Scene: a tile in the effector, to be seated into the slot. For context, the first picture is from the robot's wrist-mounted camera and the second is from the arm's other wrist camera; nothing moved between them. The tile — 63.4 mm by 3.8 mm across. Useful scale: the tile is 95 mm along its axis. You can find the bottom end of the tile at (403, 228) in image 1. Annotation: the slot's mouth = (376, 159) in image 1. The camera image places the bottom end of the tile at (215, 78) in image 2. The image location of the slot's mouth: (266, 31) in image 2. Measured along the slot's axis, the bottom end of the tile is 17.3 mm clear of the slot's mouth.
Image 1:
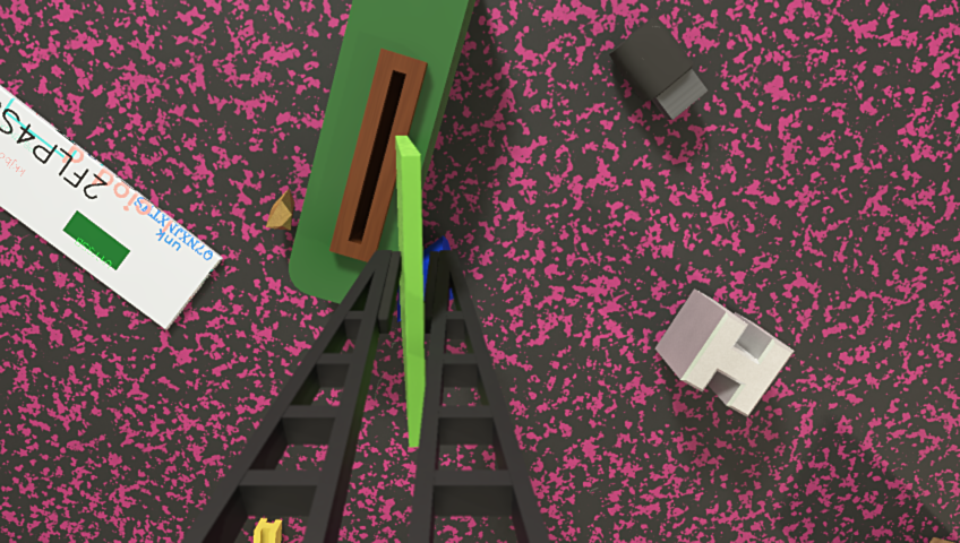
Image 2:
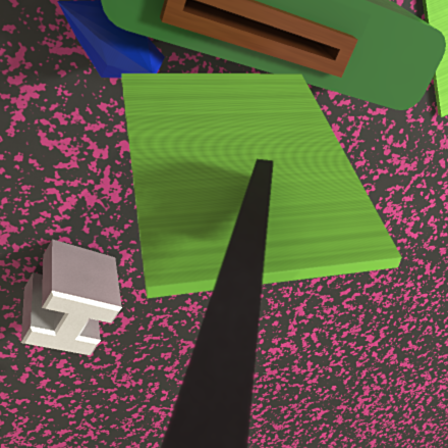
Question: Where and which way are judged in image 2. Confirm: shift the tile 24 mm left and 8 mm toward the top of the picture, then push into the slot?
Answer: Not yet. That move goes the wrong way. Swing the tile's tail end 3° right and 8° toward the top of the picture, pivoting on its leading end. Turn it 17° clockwise, as seen from its tail end. Move the tile 24 mm right and 8 mm toward the top of the picture. Then slide it straight in.
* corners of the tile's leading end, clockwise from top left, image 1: (395, 135), (406, 135), (411, 314), (400, 315)
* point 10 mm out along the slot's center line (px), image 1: (372, 160)
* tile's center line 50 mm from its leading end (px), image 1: (408, 260)
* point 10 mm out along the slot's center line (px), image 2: (274, 40)
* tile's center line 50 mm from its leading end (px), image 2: (244, 164)
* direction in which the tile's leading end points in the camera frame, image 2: [-0.30, -0.66, 0.69]
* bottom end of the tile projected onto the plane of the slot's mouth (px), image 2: (205, 60)
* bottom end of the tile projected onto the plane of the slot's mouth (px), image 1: (409, 221)
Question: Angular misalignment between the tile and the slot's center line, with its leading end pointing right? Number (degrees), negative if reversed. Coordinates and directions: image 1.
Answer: -8
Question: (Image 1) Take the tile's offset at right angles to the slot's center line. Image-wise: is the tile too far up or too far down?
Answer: Too far down
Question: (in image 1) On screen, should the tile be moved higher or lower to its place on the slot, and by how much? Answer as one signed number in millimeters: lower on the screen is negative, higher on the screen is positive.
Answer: +23 mm
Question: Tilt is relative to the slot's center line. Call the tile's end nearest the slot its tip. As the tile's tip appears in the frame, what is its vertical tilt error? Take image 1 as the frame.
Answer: Tip tilted up
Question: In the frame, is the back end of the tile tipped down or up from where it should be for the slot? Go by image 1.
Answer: down
